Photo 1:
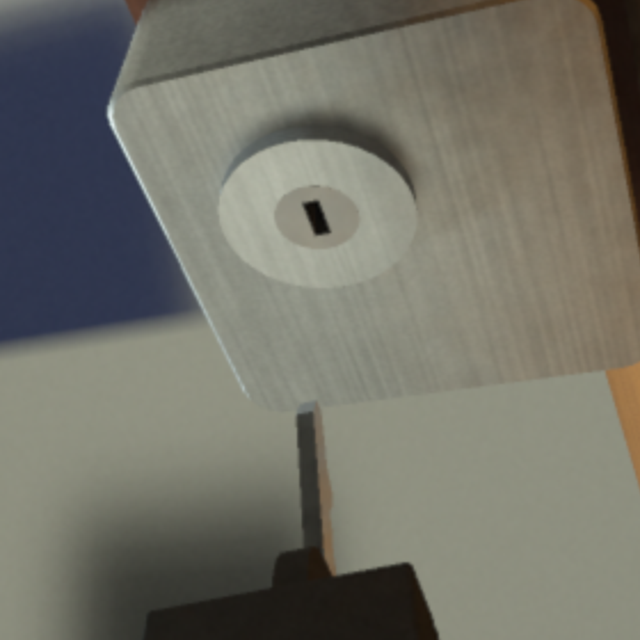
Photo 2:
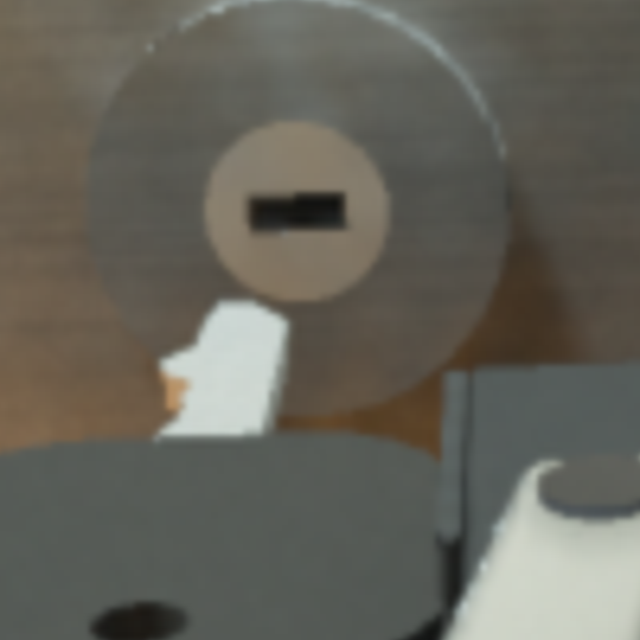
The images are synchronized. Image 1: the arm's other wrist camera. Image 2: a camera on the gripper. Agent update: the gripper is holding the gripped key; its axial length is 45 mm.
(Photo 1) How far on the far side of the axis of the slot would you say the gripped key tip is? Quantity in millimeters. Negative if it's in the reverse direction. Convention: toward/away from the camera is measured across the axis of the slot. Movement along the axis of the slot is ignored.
0
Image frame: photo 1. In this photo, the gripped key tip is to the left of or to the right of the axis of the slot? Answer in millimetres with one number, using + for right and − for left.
0
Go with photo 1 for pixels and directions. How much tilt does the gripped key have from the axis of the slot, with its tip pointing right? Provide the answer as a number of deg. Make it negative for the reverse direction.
-5
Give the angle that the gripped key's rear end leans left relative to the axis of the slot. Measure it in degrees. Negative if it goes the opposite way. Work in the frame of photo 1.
-5
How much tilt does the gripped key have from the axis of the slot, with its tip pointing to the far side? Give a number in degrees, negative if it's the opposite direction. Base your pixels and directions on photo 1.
3
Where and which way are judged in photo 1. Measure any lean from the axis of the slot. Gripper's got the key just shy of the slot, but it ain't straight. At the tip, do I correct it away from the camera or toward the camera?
Toward
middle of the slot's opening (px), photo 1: (316, 217)
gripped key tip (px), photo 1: (310, 407)
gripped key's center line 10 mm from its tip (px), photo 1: (316, 490)
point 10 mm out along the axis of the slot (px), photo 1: (314, 272)
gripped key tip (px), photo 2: (237, 321)
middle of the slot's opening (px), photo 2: (296, 212)
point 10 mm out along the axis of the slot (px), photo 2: (279, 244)
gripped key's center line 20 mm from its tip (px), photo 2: (197, 463)
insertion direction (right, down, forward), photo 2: [0.01, -0.31, 0.95]
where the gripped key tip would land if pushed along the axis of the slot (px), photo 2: (295, 213)
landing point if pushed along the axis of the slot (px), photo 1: (317, 218)
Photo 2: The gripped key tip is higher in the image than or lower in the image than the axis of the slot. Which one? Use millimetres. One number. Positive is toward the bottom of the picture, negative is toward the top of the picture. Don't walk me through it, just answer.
0
